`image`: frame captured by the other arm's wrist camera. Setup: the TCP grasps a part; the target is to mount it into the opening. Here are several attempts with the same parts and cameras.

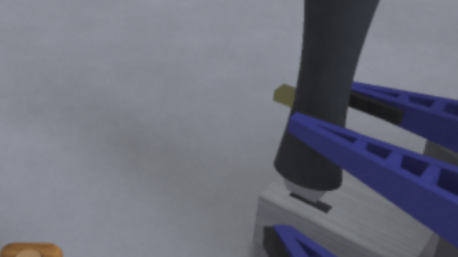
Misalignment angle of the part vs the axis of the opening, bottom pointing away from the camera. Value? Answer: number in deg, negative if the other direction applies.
-2
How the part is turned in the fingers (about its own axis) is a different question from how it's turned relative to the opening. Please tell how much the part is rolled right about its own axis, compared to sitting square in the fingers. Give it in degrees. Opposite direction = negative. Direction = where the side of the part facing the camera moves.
0
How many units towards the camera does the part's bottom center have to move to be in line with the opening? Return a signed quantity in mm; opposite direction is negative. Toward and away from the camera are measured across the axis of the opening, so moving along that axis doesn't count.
-3
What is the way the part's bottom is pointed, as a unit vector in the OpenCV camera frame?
[-0.03, 0.88, 0.47]
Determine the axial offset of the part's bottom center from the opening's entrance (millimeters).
5

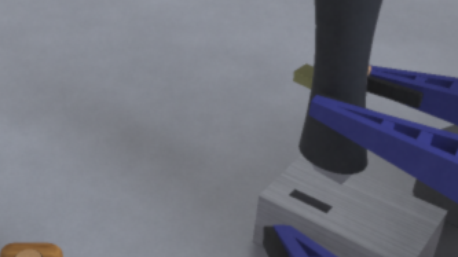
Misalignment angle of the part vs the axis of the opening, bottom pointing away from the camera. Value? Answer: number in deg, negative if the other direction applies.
4
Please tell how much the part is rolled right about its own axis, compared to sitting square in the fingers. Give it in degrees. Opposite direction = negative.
-13
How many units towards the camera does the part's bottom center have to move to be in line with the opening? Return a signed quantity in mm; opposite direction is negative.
-1
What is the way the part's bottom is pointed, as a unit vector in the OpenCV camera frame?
[0.08, 0.84, 0.53]
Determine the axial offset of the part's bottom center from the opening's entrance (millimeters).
12

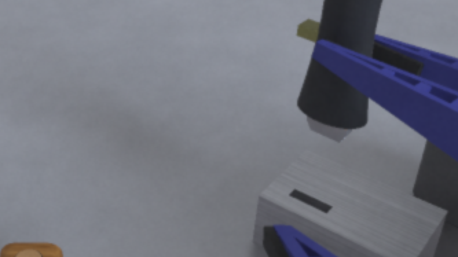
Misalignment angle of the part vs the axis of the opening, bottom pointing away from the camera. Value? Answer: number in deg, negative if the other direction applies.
0
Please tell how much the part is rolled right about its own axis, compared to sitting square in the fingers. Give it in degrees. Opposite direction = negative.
0
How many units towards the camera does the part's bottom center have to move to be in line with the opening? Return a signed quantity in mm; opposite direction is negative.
2
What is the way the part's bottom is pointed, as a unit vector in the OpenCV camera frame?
[-0.01, 0.87, 0.49]
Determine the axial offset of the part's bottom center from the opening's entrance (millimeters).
23

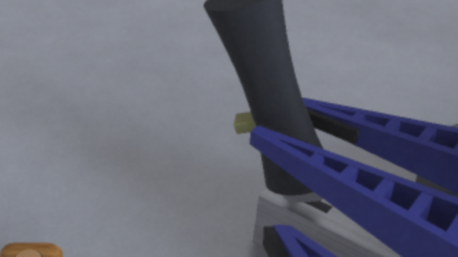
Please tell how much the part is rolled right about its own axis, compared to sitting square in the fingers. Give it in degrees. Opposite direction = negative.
22
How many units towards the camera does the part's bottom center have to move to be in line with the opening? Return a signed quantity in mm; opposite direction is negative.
-3
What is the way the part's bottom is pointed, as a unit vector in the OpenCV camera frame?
[0.35, 0.84, 0.41]
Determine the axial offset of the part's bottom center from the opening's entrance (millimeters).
3

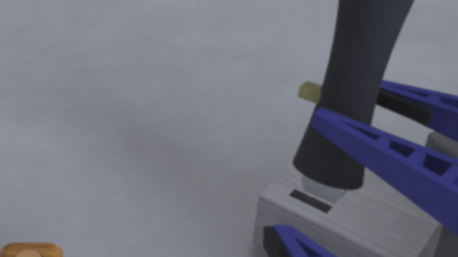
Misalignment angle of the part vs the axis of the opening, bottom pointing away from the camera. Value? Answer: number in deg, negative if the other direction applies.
-7
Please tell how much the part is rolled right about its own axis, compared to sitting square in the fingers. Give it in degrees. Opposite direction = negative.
9
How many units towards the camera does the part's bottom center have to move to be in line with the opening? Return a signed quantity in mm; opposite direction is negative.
-5
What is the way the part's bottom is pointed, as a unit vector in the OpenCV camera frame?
[-0.12, 0.91, 0.40]
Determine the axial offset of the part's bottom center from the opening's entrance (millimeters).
7

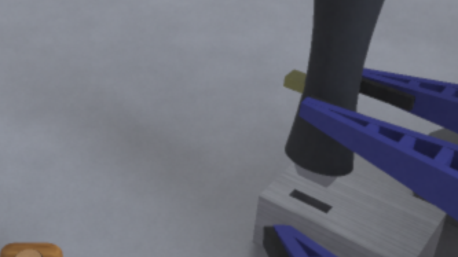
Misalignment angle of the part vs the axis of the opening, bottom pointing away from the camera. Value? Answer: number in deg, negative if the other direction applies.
0
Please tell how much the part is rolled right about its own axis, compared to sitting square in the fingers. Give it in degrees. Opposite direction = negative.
0
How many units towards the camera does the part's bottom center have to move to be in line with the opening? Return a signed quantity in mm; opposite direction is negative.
0
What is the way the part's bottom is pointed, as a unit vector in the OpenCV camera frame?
[-0.01, 0.87, 0.49]
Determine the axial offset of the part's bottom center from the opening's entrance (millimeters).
8

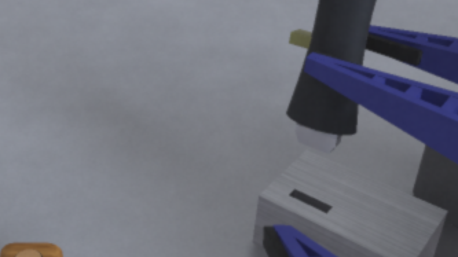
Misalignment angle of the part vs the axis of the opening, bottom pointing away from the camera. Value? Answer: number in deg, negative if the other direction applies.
-11
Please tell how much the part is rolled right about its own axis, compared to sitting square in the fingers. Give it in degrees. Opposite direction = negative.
0
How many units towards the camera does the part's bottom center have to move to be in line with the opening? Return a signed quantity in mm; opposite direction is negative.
-1
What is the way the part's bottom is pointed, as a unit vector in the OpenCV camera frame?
[-0.10, 0.94, 0.33]
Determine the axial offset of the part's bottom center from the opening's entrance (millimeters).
20

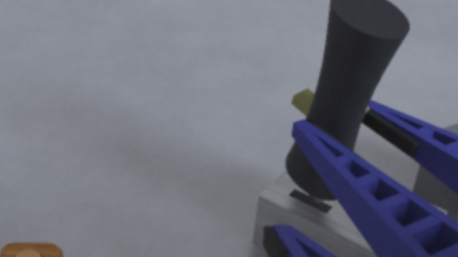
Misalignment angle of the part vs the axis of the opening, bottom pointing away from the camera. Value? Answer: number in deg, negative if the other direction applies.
12
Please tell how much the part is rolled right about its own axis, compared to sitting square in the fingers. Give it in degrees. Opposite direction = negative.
8
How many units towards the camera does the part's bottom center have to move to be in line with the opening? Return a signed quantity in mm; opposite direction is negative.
2
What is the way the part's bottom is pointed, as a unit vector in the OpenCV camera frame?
[-0.03, 0.73, 0.68]
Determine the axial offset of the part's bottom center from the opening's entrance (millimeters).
2
